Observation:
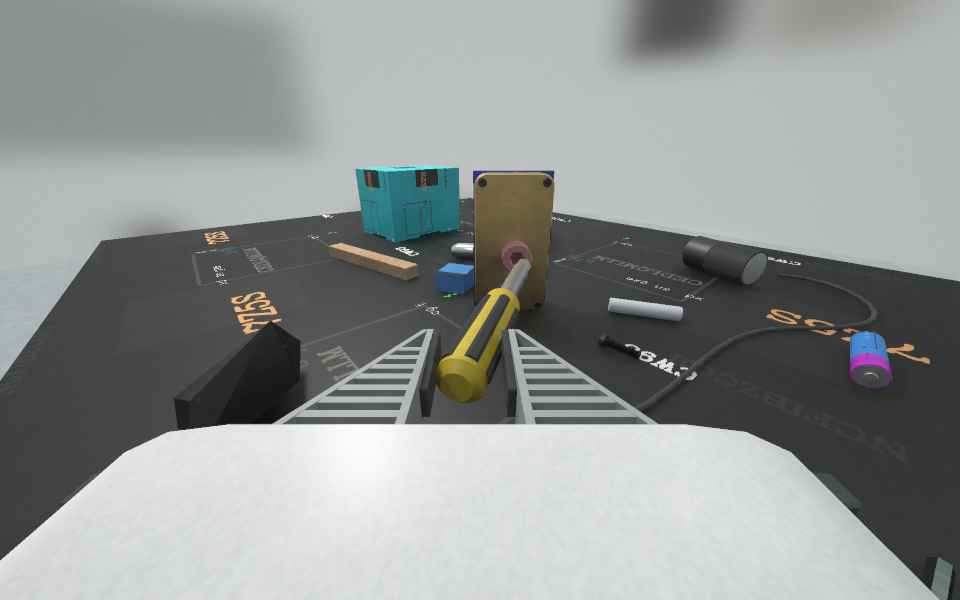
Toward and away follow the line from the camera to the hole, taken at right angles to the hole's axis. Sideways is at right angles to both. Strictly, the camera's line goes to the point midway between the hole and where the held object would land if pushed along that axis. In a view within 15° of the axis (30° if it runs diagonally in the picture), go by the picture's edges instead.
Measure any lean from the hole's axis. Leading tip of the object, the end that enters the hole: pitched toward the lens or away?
Away
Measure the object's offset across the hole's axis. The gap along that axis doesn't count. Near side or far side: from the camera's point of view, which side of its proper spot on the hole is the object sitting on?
Near side
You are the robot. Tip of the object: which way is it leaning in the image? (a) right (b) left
a
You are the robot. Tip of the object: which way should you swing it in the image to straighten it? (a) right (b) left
b
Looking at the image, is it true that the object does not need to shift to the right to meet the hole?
Yes
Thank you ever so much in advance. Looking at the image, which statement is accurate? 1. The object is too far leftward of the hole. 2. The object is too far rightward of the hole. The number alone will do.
2
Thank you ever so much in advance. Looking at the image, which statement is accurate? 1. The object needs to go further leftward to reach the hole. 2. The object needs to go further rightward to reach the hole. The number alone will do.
1
